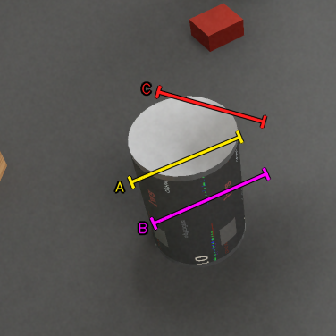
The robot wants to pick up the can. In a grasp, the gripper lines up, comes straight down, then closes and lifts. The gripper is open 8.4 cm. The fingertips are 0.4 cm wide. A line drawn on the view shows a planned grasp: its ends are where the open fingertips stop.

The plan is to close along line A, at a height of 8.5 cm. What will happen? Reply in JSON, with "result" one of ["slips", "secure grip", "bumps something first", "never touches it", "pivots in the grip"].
{"result": "secure grip"}
